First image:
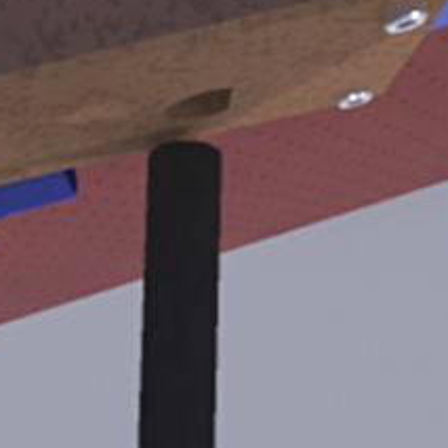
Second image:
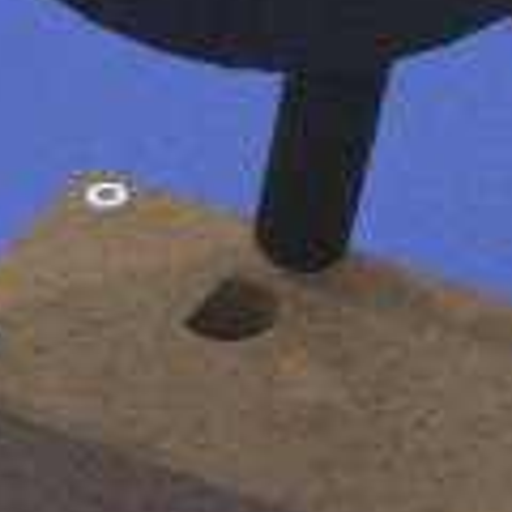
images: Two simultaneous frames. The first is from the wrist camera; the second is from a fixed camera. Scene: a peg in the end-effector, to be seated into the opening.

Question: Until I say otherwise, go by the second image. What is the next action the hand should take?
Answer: Swing the peg's rear end 8° to the left and 18° away from the viewer, pivoting on its tip. Twist it 25° anticlockwise, as seen from its rear end. Shift the peg 6.8 mm to the left and 7.7 mm toward the viewer. Then slide it straight in.
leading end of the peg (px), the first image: (187, 156)
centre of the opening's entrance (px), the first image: (205, 104)
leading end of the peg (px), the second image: (300, 234)
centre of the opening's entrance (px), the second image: (229, 309)
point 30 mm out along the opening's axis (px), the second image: (219, 39)
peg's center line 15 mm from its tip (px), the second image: (322, 140)
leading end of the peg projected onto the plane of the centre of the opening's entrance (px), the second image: (301, 256)
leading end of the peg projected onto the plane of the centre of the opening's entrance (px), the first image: (181, 134)
